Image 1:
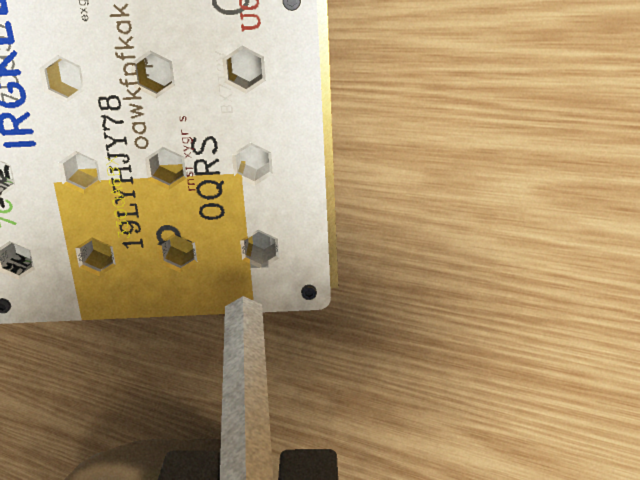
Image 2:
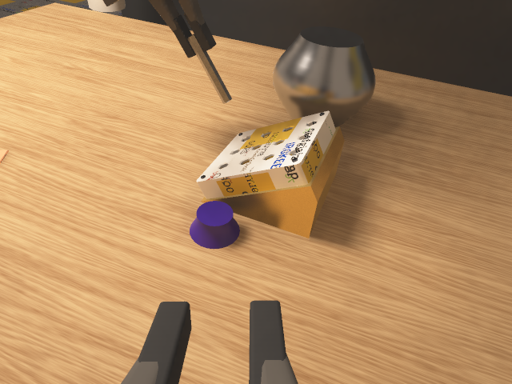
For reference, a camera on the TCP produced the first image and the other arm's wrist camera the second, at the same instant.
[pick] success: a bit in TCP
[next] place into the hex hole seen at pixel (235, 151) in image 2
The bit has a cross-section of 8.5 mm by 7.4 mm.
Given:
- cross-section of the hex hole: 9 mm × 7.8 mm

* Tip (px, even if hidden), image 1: (244, 313)
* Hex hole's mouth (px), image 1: (252, 164)
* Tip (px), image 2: (227, 101)
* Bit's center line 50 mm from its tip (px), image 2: (196, 43)
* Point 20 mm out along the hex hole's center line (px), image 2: (224, 130)
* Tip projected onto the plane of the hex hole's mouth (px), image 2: (245, 139)
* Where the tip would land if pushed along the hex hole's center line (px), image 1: (257, 242)
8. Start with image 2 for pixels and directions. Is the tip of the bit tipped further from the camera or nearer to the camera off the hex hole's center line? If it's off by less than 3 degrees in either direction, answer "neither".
Nearer
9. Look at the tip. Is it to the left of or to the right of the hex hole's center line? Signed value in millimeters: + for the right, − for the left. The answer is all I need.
12
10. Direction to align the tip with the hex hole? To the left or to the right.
Left
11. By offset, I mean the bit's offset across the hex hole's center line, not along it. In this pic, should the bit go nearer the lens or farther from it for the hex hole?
Nearer
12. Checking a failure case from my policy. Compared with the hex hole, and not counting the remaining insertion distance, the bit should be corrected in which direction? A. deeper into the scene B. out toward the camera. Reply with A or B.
B
